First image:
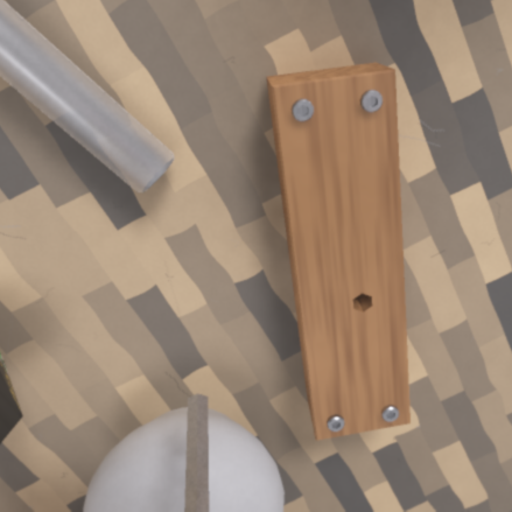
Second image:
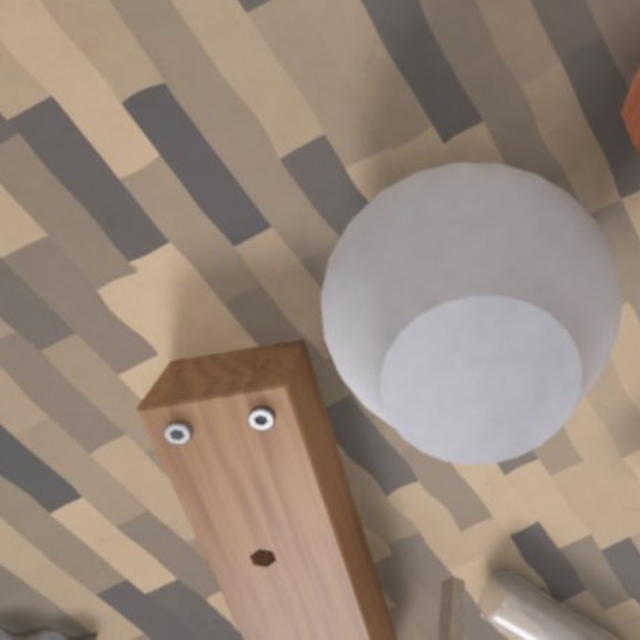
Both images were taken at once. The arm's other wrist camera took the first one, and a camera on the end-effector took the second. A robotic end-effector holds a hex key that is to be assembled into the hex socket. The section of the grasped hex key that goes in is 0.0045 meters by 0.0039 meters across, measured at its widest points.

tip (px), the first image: [198, 400]
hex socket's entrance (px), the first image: [362, 302]
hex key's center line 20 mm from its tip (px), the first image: [197, 501]
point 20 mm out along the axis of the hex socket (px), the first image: [387, 356]
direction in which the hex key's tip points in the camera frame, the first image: [-0.15, -0.49, 0.86]
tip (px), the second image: [453, 585]
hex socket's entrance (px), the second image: [263, 558]
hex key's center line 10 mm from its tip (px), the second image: [451, 632]
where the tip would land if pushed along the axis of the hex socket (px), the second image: [452, 505]
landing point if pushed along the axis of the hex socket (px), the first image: [202, 344]
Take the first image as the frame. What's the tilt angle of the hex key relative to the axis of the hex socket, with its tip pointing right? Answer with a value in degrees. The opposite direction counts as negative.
0
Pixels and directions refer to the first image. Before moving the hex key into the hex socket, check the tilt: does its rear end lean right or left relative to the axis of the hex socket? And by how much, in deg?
0°
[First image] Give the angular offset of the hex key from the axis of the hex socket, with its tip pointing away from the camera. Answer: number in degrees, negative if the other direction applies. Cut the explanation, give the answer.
-10
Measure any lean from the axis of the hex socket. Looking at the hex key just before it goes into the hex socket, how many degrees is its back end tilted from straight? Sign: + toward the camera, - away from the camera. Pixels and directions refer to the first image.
-10°
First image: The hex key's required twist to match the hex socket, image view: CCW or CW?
CCW
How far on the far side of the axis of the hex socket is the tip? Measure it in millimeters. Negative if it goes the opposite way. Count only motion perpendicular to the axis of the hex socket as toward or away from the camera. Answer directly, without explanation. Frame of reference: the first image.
3
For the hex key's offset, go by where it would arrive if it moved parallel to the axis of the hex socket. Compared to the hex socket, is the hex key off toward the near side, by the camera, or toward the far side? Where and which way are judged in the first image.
Toward the far side, 3 mm.
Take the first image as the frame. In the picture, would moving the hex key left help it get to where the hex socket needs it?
No
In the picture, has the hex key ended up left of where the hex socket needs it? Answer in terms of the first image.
Yes
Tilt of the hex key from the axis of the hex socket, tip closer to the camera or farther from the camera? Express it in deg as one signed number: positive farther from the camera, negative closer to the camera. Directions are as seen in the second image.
9
